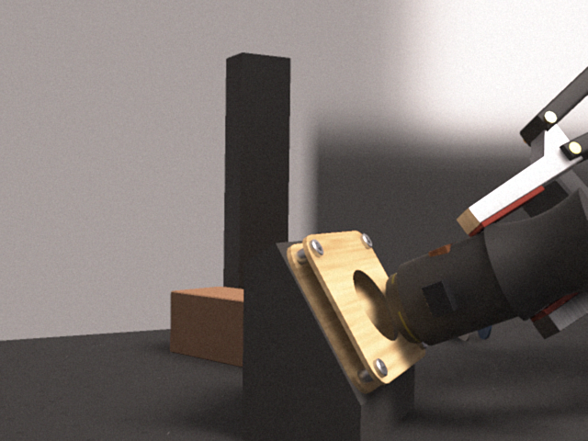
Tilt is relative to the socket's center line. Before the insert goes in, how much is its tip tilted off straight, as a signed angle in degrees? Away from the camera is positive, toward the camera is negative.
+4°
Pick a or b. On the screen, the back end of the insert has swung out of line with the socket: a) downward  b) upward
a
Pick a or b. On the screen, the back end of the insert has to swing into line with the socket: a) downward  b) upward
b
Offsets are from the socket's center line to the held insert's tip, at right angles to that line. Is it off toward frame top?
No
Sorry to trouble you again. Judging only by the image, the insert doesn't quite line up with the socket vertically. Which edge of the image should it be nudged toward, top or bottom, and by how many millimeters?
Top, 6 mm
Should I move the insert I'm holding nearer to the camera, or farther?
I should move it nearer.
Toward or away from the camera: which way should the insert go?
Toward the camera
